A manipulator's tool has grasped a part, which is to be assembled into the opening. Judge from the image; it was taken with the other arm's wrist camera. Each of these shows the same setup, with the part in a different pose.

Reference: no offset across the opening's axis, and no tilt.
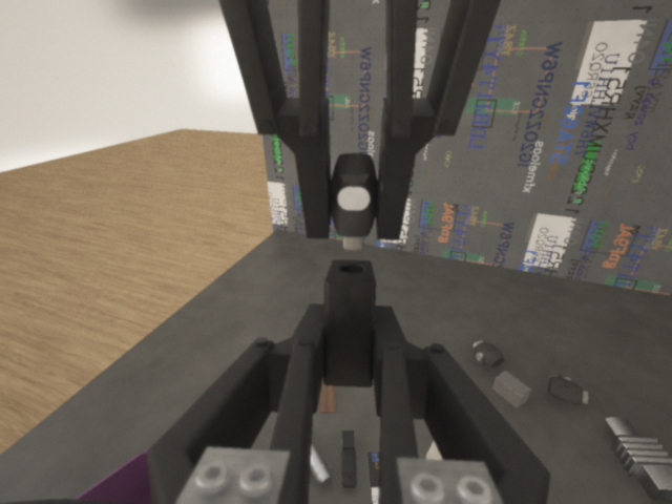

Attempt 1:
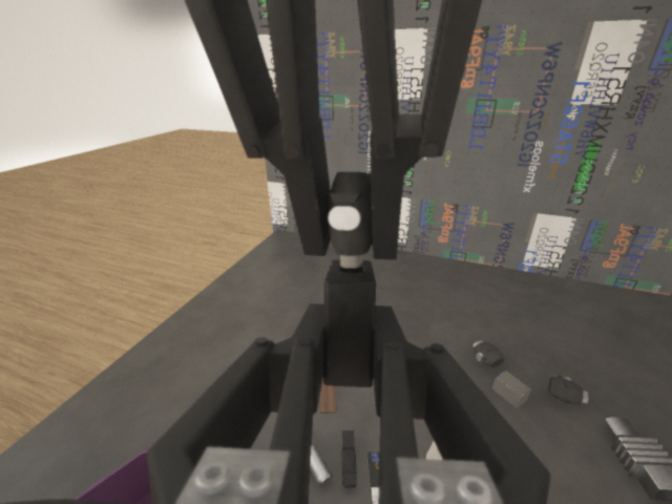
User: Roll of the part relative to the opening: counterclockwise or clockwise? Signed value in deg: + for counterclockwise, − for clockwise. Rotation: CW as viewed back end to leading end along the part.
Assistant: -11

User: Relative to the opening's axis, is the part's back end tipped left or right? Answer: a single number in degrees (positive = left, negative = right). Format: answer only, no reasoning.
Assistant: 0

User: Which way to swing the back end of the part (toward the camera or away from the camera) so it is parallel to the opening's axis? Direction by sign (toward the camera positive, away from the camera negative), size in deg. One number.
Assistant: -1

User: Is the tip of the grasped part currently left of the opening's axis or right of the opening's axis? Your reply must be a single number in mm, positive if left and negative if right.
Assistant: 0

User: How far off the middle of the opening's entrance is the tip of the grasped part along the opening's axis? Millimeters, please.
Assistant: 2 mm

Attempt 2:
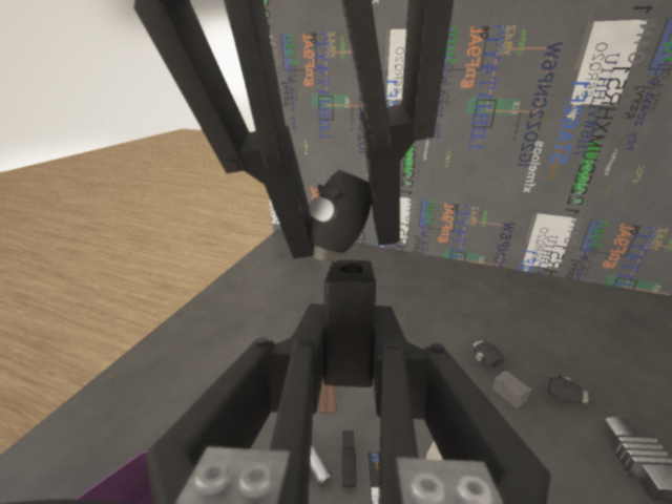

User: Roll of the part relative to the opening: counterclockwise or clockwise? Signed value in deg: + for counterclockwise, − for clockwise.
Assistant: -30

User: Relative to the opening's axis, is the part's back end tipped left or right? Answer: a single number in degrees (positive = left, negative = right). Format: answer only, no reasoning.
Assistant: -20

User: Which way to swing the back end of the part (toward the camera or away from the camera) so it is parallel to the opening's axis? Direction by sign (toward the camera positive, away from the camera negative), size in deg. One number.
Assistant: 0

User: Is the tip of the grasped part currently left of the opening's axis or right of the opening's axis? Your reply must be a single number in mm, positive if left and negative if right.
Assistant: 13

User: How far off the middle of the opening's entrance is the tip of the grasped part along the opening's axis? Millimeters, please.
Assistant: 3 mm

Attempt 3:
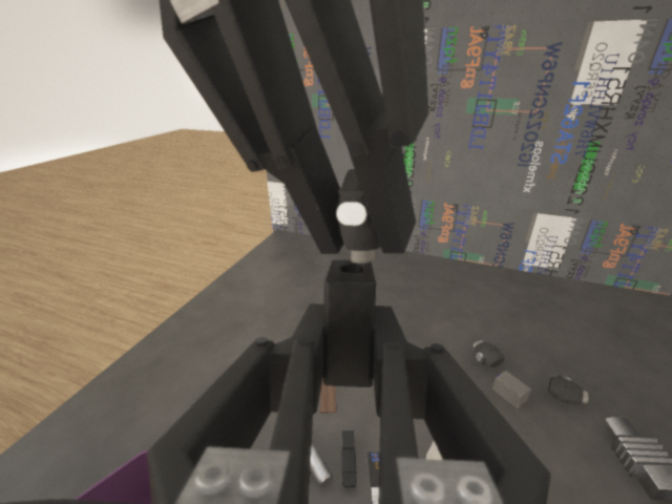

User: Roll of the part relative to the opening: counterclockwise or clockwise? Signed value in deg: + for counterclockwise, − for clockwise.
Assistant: -20

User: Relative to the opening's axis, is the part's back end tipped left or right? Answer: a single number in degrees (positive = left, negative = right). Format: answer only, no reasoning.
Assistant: 0

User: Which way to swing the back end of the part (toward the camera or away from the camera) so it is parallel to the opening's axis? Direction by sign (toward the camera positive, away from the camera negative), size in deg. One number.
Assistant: 0

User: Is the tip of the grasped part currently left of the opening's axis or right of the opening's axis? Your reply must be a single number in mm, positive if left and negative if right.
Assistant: -5

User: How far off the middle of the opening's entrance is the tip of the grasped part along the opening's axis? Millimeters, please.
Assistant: 4 mm

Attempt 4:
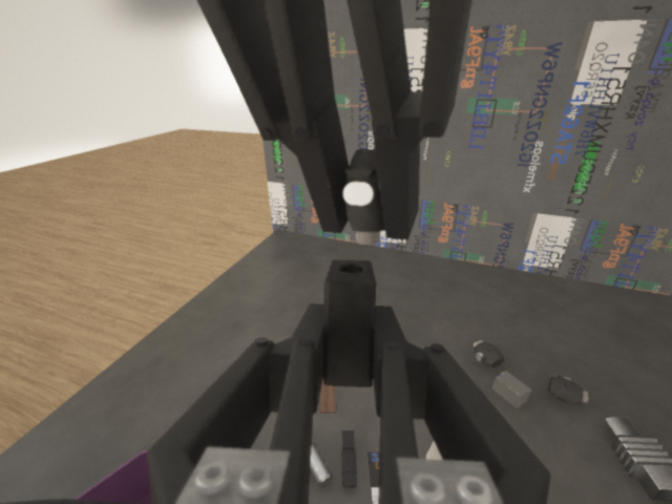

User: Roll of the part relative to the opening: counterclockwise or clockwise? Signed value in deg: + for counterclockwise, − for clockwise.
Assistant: -20

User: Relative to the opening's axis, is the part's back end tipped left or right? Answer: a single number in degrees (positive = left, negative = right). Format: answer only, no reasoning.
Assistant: -1

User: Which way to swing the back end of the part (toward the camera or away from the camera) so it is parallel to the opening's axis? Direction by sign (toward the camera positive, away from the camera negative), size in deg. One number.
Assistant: -1

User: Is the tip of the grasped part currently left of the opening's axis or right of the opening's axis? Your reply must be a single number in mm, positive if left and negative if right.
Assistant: -7

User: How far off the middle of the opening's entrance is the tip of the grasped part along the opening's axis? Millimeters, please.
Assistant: 12 mm

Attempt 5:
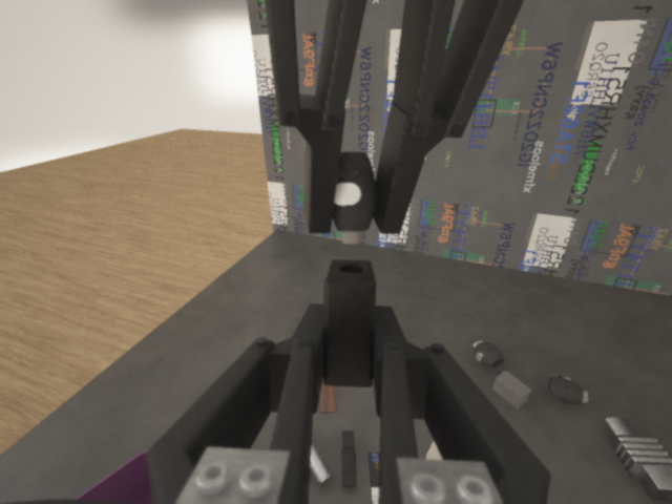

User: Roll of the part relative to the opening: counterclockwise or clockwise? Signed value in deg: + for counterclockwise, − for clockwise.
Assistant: -10

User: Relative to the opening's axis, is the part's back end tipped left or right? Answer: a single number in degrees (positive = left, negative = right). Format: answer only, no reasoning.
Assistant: 2

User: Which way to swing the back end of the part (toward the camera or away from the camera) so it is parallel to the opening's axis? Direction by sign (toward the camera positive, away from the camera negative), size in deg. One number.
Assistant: 2

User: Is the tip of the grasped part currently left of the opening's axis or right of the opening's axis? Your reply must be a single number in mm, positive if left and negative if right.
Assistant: 0

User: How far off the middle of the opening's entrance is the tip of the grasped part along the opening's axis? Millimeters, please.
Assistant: 11 mm

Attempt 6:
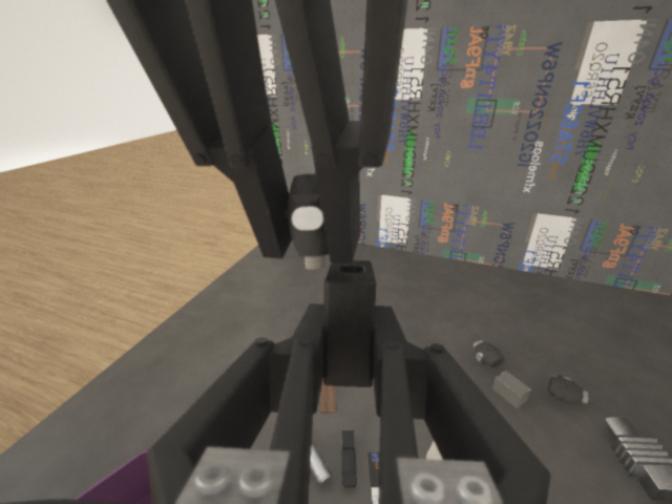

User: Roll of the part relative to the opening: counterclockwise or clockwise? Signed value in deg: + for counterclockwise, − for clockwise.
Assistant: 0

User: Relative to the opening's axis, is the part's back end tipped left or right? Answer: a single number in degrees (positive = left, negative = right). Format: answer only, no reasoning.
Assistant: 4

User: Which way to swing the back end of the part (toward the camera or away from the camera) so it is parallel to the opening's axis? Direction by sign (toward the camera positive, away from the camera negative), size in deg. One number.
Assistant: 4

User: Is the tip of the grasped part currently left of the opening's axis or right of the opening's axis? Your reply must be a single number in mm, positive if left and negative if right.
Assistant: 17

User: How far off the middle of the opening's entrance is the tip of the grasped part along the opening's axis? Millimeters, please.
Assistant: 1 mm
